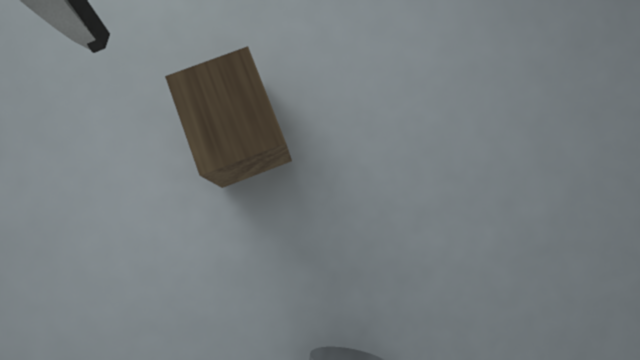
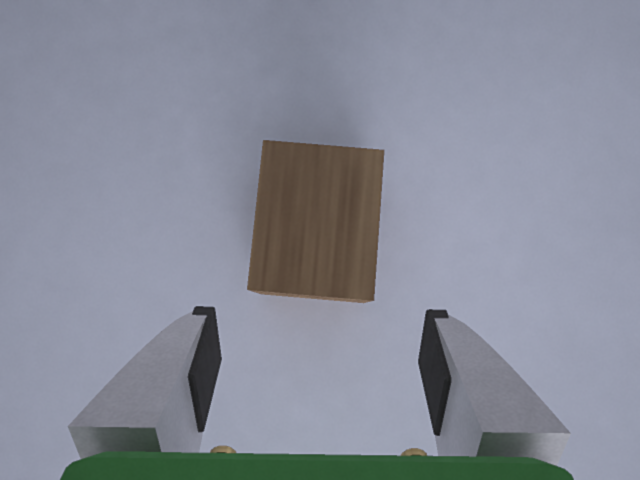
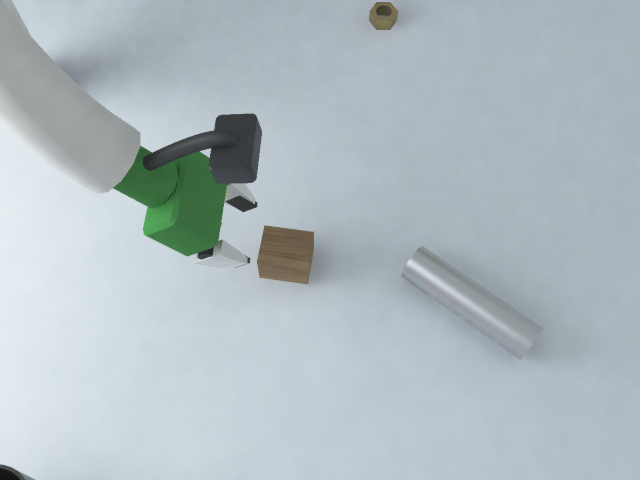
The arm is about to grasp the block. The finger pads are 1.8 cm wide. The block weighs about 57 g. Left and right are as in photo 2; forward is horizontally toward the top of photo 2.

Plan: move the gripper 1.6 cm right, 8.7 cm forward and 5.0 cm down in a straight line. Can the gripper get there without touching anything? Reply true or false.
false
